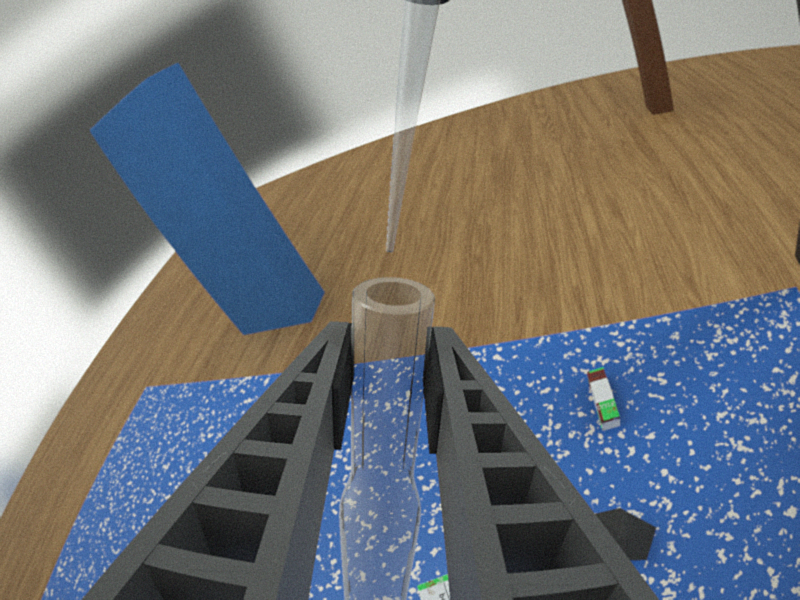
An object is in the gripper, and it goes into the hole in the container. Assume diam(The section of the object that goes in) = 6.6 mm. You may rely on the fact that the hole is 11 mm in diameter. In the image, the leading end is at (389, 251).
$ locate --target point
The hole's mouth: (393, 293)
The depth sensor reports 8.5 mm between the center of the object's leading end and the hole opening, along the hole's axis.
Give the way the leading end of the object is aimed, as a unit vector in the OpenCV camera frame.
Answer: [-0.13, 0.93, 0.34]
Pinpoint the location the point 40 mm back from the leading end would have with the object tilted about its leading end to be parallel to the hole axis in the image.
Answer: (404, 36)
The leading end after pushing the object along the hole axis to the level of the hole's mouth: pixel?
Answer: (387, 291)
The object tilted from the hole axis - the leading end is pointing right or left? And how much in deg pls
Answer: left, 3 degrees
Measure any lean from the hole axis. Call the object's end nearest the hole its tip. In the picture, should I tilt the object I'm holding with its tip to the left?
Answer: No
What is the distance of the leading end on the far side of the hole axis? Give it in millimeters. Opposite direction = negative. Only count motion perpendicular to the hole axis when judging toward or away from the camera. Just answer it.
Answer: 0.6
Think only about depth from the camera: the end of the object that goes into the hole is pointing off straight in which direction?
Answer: Toward the camera
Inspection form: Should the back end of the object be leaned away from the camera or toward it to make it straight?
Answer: The back end should be leaned 6° toward the camera.
